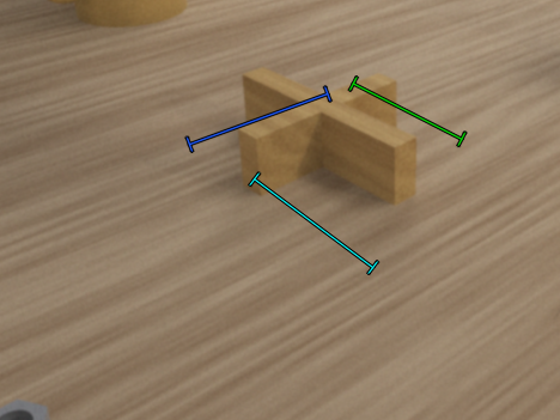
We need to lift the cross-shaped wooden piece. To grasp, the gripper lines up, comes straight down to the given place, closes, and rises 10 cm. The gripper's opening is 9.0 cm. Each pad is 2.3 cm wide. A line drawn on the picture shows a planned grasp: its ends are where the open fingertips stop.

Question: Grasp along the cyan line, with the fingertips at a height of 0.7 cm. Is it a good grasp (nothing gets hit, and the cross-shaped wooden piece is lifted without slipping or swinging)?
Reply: No
